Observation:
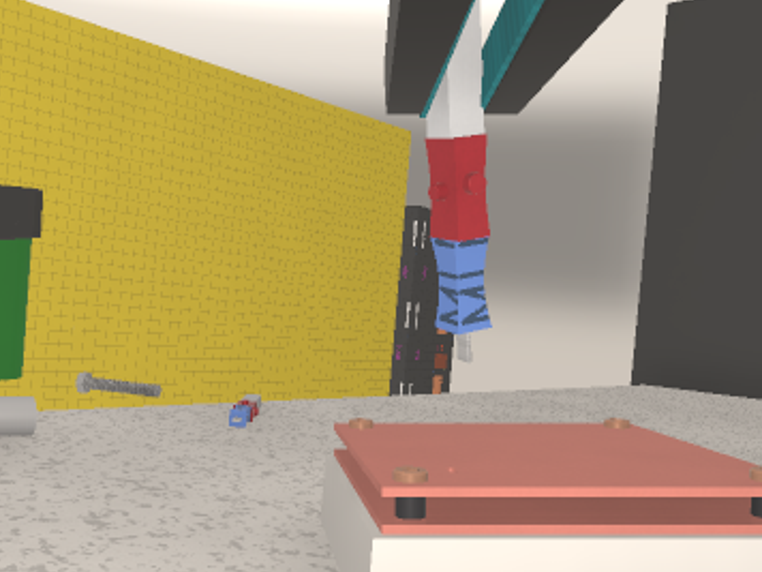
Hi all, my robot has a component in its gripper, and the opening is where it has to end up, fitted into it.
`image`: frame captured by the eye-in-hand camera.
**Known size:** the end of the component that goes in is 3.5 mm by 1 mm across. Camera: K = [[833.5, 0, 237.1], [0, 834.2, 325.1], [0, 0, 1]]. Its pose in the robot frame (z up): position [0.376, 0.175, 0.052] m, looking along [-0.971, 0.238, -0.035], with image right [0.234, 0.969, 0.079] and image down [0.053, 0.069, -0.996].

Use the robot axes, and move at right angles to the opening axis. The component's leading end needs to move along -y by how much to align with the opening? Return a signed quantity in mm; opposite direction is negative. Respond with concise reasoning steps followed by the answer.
Move right ≈ -1.9 mm, along [0.48, 0.88, 0.08]
Move to the far side ≈ -1.0 mm, along [-0.88, 0.48, 0.02]
y: -1.9 × 0.88 + -1.0 × 0.48 = -2.2 mm
Final answer: 2.2
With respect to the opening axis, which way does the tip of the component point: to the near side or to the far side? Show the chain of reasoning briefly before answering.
If it were straight, the component would be seen about 86° from end-on
It's seen about 72° from end-on
Its rear end leans 86 - 72 = 14° to the near side, so its tip points to the far side
Final answer: Far side
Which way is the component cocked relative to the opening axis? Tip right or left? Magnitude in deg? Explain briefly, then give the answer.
Tip at [464, 360]
30 mm back along its center line: [457, 185]
If it were straight, that would be at [466, 185]
The difference has a component of 8.8 px left
At about 6.19 px/mm, that's 8.8 / 6.19 = 1.4 mm
Its rear end leans asin(1.4 / 30) = 3° that way, so its tip points right
Final answer: 3° right
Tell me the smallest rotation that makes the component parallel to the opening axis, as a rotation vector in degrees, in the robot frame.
[-9, -10, -1]
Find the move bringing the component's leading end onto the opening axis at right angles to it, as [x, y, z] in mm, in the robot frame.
[0.0, -2.1, -0.2]
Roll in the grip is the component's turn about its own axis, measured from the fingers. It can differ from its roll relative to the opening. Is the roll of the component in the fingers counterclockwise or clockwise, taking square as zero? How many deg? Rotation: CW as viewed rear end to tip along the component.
Hard to tell from this view: probably between 2° clockwise and 45° counterclockwise. I'd look again from closer, or from another side.
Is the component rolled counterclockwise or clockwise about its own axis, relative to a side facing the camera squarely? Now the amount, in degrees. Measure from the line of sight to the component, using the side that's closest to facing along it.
Unclear from this view: probably between 29° counterclockwise and 76° counterclockwise. A closer look or another angle would help.
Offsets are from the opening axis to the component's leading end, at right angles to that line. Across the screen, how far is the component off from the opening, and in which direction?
1.9 mm to the right
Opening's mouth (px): [452, 470]
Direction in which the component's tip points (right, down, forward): [0.11, 0.96, 0.25]
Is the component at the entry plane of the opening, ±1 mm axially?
No
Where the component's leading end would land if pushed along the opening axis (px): [463, 469]
